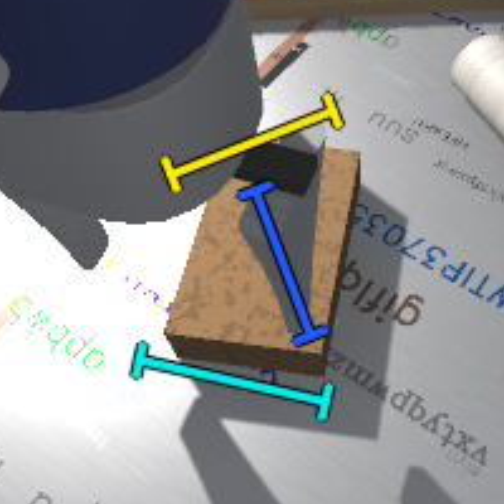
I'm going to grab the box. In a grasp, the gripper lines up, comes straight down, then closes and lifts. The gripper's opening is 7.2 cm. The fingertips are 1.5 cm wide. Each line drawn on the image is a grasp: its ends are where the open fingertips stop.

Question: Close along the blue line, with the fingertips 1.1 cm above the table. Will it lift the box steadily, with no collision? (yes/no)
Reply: no
